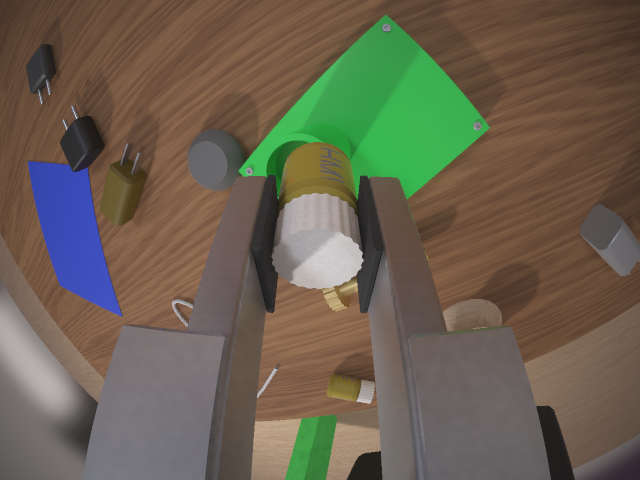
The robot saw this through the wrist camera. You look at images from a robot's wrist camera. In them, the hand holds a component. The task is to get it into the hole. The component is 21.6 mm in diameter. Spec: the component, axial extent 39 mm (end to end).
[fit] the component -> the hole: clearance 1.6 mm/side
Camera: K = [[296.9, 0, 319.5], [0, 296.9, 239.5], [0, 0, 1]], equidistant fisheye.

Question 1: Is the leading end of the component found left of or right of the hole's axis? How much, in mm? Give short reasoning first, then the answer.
Leading end at [317, 169], hole at [298, 173]
Gap along the axis ≈ 9.8 mm
Pushed straight in, it lands at [323, 163]
Its miss has a component of 24.8 px right
Scale that way ≈ 2.74 px/mm
Offset = 24.8 / 2.74 = 9.1 mm
Answer: 9.1 mm right

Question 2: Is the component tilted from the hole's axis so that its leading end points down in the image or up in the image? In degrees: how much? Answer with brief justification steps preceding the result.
Leading end at [317, 169]
30 mm back along its center line: [317, 233]
If it were straight, that would be at [293, 198]
The difference has a component of 37.3 px down in the image
At about 3.93 px/mm, that's 37.3 / 3.93 = 9.5 mm
Its rear end leans asin(9.5 / 30) = 18° that way, so its leading end points up in the image
Answer: 18° up

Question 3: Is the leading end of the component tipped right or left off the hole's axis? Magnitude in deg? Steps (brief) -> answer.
Leading end at [317, 169]
30 mm back along its center line: [317, 233]
If it were straight, that would be at [293, 198]
The difference has a component of 21.2 px right
At about 4.15 px/mm, that's 21.2 / 4.15 = 5.1 mm
Its rear end leans asin(5.1 / 30) = 10° that way, so its leading end points left
Answer: 10° left

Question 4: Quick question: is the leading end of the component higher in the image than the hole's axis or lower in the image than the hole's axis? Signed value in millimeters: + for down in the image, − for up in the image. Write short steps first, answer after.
Leading end at [317, 169], hole at [298, 173]
Gap along the axis ≈ 9.8 mm
Pushed straight in, it lands at [323, 163]
Its miss has a component of 11.7 px up in the image
Scale that way ≈ 2.71 px/mm
Offset = 11.7 / 2.71 = 4.3 mm
Answer: -4.3
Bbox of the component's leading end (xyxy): [290, 145, 345, 190]
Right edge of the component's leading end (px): [345, 167]
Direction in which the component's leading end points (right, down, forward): [0.00, -0.71, 0.71]
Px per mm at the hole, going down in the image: 2.7
